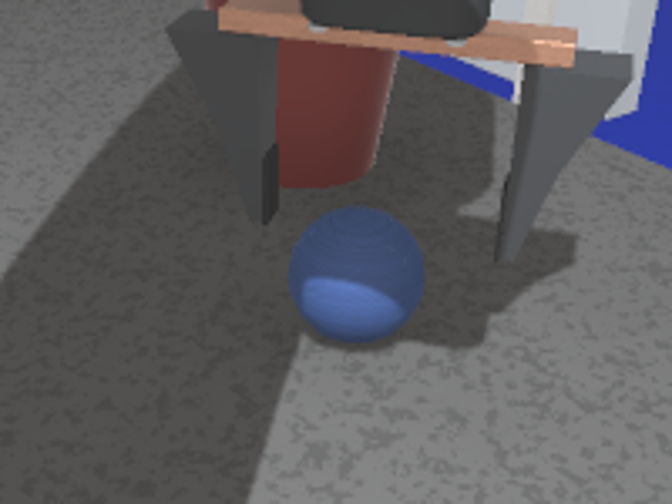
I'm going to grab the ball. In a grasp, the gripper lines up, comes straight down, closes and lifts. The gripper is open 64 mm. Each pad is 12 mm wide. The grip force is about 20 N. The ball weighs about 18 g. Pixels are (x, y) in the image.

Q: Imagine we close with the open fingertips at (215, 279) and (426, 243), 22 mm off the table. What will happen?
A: It's held firmly, and lifts cleanly.
